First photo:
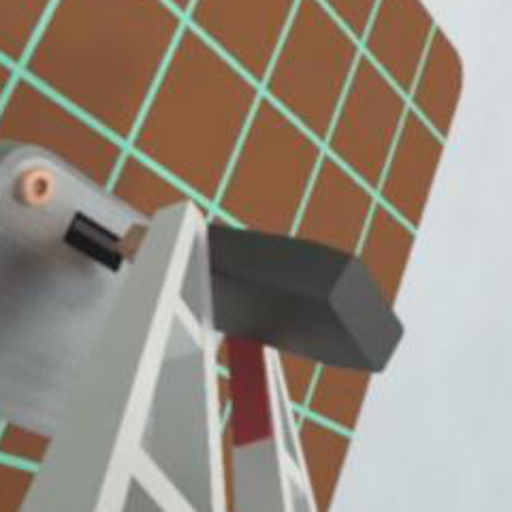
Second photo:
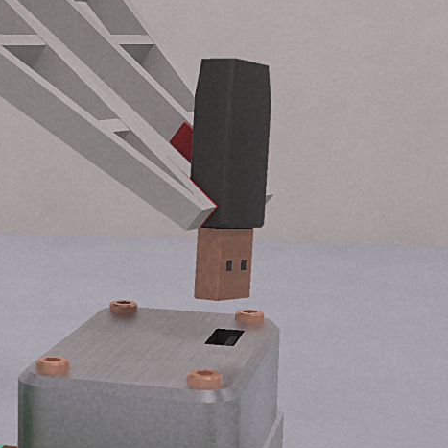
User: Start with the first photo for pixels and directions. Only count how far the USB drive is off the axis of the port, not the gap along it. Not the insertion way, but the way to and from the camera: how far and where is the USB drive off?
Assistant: 3.4 mm too far from the camera
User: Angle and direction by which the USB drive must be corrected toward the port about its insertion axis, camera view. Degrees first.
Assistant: 18° counterclockwise
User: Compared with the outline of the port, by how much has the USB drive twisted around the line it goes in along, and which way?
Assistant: Clockwise, 18°.
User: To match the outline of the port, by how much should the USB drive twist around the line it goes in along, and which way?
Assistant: Anticlockwise, 18°.
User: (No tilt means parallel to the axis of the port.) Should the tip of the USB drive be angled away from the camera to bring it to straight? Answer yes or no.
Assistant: no
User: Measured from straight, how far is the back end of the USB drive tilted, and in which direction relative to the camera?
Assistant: 6°, toward the camera
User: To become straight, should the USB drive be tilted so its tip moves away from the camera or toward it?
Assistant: It should be tilted so its tip moves toward the camera.
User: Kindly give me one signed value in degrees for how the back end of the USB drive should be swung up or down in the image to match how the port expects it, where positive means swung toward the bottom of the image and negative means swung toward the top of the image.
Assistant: +2°
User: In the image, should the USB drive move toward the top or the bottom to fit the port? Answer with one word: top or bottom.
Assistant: top
